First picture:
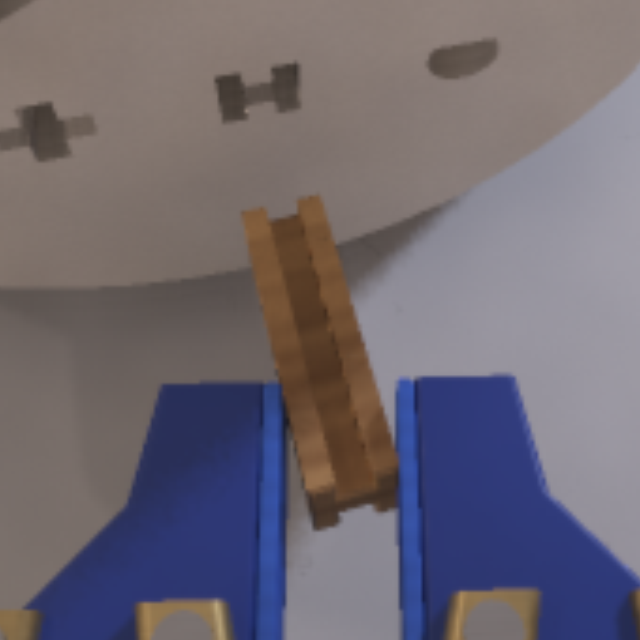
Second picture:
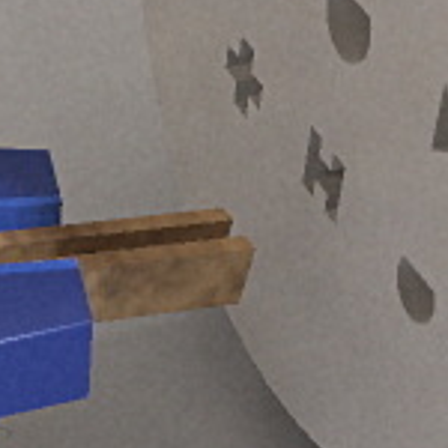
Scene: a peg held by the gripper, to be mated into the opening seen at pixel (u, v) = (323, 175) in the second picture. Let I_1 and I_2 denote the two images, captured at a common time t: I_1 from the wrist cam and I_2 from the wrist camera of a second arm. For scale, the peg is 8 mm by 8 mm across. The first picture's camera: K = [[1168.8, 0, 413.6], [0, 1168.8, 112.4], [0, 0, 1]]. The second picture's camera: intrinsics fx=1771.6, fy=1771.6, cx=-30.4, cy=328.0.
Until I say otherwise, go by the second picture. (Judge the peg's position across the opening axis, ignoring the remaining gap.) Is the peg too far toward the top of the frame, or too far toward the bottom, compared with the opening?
Too far toward the bottom
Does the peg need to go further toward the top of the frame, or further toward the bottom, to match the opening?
Further toward the top
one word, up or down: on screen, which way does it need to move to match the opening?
up
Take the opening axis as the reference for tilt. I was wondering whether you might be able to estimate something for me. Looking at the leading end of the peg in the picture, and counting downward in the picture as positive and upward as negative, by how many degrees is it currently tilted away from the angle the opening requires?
+5°
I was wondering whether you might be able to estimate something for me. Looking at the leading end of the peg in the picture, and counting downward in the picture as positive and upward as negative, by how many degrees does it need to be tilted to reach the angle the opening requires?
-5°
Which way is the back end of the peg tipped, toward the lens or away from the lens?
Toward the lens
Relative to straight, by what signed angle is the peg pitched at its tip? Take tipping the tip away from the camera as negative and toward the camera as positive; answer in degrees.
-7°
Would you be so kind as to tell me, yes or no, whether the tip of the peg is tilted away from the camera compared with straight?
Yes
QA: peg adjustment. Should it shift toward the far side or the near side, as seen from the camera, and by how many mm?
Near side, 6.1 mm
